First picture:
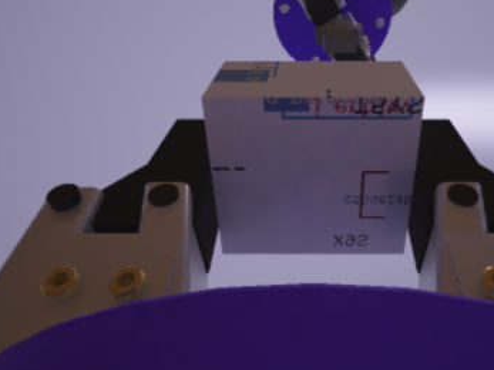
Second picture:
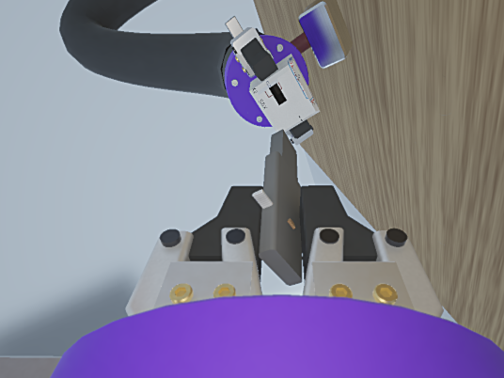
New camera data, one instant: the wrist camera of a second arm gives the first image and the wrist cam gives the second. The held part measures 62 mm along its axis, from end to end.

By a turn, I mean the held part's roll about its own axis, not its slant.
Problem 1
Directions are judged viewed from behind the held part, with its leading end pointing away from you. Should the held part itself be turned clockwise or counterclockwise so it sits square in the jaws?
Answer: clockwise
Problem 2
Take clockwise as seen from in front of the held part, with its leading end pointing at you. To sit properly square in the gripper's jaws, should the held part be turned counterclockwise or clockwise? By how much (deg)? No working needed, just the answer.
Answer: 29° counterclockwise
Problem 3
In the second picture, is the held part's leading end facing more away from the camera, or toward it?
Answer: away
